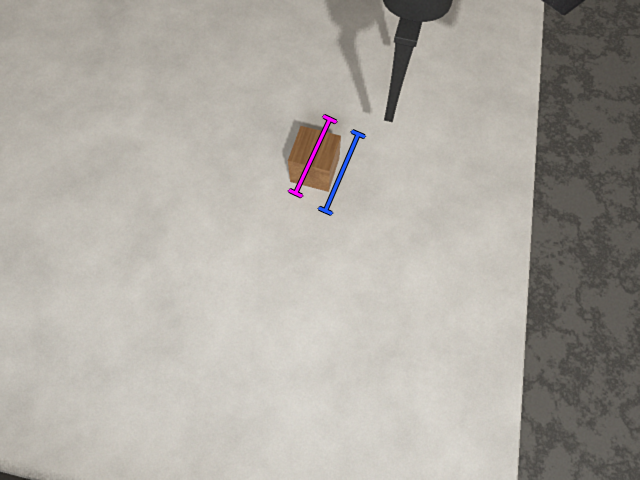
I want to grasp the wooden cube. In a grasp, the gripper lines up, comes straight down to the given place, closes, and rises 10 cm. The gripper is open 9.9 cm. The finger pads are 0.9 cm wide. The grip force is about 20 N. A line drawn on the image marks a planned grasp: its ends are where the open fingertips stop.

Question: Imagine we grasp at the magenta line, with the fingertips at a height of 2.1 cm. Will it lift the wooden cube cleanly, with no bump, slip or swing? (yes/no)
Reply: yes
